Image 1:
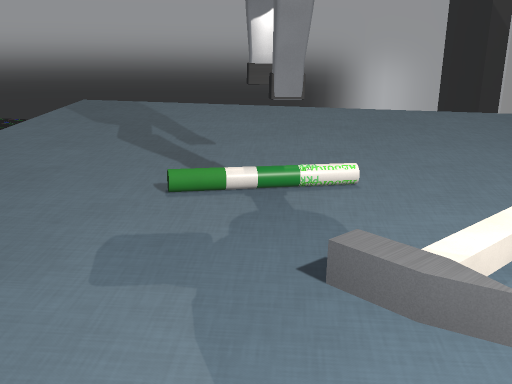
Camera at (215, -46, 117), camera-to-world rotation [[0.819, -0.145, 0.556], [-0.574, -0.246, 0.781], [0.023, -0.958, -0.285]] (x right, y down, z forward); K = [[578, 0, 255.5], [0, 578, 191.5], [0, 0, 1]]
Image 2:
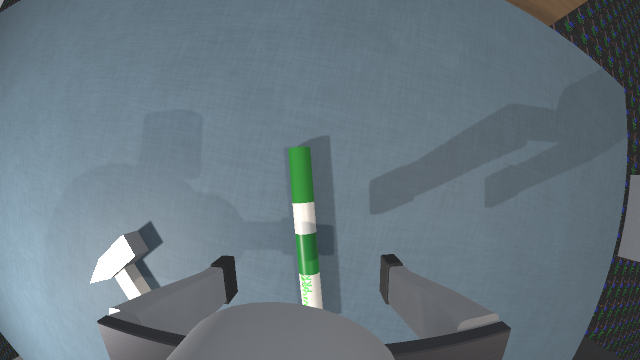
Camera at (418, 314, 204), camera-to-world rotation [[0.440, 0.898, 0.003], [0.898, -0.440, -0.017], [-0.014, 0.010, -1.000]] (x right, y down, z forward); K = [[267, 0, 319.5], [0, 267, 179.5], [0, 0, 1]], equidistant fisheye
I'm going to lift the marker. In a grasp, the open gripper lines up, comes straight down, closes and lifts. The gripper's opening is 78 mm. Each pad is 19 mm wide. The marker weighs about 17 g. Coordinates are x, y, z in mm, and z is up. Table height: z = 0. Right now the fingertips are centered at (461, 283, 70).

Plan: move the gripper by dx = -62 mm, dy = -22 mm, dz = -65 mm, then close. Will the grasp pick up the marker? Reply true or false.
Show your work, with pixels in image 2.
Open fingertips: (205, 187) and (300, 185)
Their height above the table: 4 mm
Way in: a finger hits the marker at (302, 200).
Answer: false

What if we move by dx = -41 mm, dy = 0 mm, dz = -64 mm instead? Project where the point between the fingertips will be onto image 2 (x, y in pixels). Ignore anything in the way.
(287, 197)

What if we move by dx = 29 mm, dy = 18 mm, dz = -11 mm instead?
(358, 296)

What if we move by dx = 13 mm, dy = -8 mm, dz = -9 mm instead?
(306, 295)

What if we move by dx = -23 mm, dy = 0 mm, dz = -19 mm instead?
(291, 231)

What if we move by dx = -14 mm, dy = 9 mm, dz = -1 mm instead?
(310, 246)

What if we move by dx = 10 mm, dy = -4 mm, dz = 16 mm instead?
(307, 307)

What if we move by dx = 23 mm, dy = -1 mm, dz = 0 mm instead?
(323, 310)
